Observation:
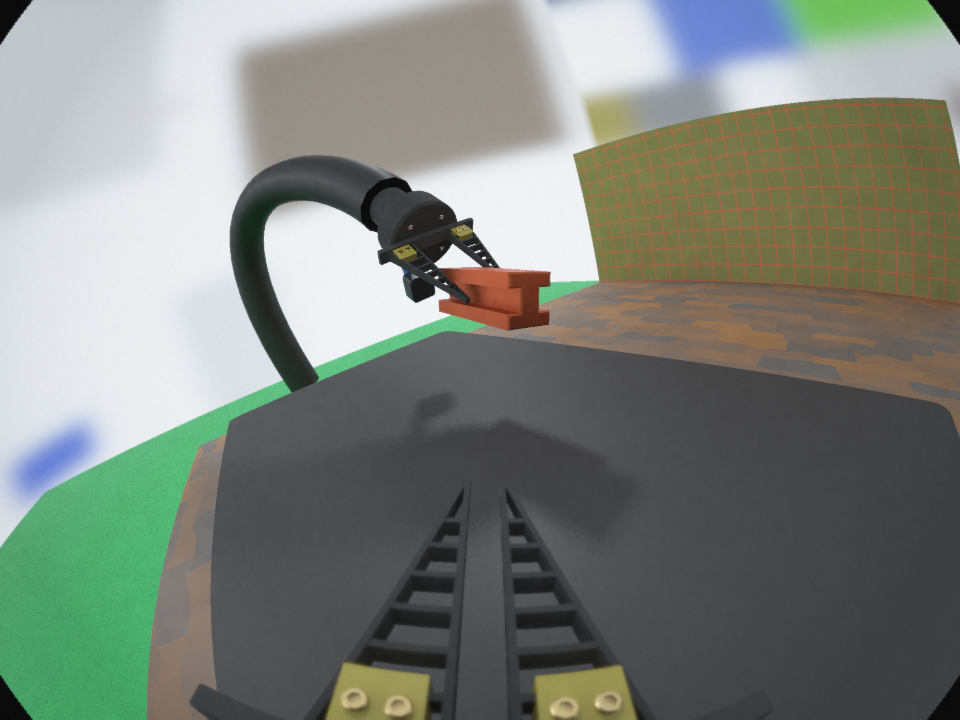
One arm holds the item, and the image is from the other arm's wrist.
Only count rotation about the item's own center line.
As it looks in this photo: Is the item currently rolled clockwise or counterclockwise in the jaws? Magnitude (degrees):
18 degrees clockwise
